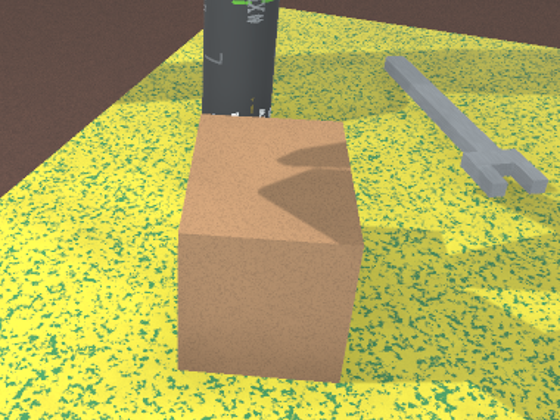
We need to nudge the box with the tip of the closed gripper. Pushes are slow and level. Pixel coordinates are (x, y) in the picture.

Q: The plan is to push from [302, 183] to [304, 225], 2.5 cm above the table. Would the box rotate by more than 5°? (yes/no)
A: yes
